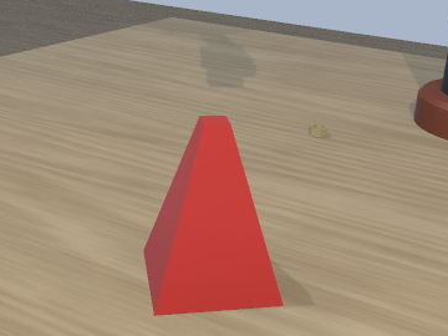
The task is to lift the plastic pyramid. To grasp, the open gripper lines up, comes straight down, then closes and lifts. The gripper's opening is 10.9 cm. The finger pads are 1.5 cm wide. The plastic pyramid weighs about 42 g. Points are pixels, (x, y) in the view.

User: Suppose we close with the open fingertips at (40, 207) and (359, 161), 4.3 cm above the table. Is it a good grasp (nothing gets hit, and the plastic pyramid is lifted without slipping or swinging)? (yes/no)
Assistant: yes
